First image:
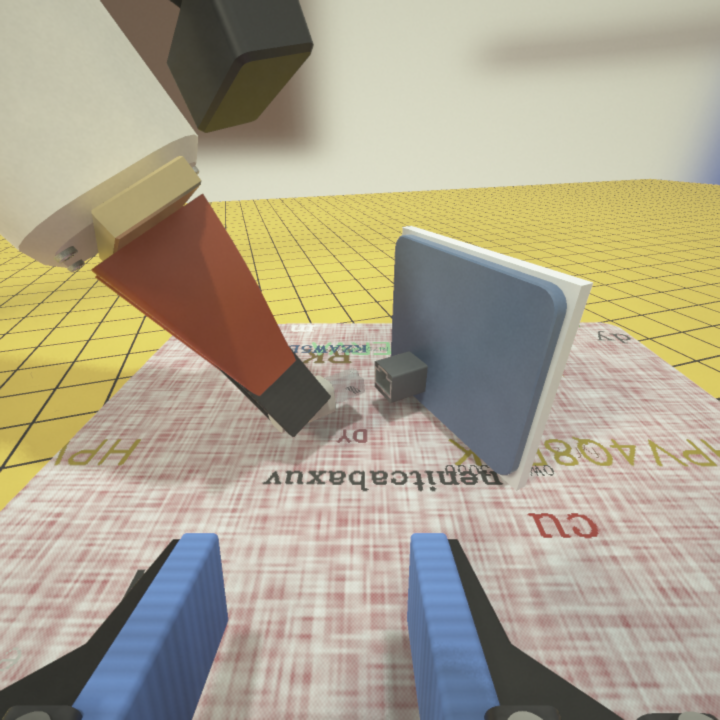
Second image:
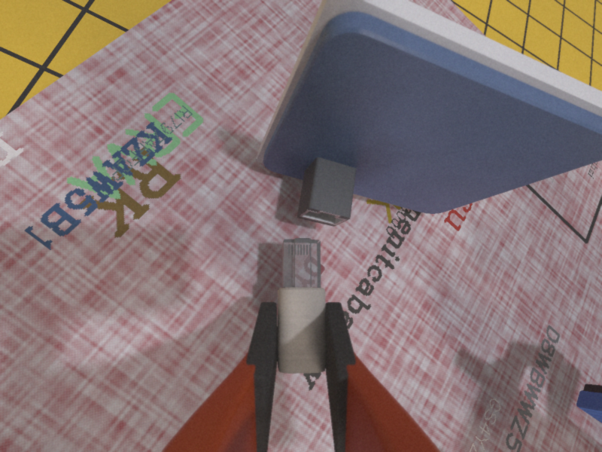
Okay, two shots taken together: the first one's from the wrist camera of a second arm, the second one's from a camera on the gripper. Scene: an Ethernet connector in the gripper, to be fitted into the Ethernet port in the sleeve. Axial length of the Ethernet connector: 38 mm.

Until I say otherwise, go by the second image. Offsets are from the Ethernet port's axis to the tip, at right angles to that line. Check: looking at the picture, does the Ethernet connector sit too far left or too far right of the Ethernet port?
Too far left
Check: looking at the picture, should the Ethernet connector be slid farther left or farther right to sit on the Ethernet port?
Farther right
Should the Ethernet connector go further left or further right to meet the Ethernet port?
right
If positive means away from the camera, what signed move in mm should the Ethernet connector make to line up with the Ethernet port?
+1.6 mm
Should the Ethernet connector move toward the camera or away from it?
away
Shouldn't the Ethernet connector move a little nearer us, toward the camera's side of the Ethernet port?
No
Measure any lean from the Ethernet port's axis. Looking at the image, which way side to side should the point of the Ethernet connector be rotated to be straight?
Right
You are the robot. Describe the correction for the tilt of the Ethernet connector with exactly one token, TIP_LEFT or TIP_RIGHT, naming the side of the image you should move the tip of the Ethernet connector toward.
TIP_RIGHT
